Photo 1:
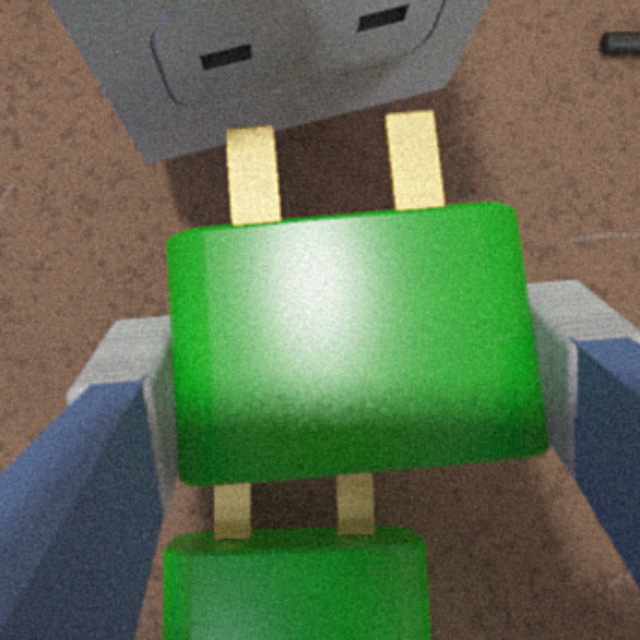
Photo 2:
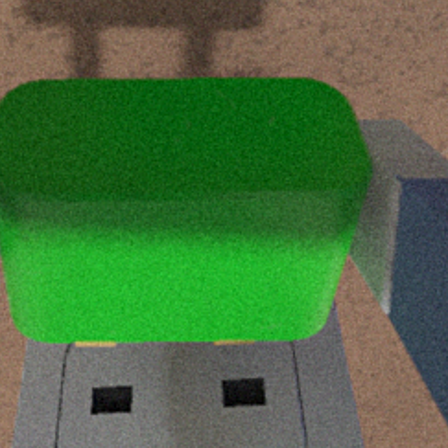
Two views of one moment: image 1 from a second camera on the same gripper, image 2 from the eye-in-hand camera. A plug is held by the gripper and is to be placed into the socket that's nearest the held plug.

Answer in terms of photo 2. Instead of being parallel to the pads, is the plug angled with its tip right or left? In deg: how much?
0 degrees

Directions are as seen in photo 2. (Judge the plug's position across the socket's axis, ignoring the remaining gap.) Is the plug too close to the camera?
No.

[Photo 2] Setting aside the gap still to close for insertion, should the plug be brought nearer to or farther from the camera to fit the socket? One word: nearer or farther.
nearer

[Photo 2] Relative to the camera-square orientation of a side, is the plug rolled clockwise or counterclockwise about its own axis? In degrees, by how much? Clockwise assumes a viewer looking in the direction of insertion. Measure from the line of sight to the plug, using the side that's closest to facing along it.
6 degrees counterclockwise

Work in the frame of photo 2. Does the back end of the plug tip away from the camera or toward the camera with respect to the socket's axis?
toward

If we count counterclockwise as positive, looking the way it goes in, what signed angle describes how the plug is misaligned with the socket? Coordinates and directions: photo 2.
3°

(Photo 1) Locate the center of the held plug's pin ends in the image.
(328, 122)

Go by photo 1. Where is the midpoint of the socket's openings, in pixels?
(305, 37)

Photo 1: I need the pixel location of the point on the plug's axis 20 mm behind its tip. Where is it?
(342, 263)

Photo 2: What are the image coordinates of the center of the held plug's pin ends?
(163, 335)

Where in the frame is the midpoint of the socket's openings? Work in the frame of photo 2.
(176, 396)

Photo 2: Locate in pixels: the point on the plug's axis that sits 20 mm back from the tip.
(168, 261)

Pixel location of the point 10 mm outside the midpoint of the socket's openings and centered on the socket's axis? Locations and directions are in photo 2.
(167, 365)

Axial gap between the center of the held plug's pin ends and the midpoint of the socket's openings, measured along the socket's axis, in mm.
11.0 mm

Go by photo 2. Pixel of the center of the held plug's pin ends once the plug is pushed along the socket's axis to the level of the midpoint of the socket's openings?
(173, 369)

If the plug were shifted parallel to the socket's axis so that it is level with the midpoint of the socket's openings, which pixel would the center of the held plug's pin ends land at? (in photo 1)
(307, 52)
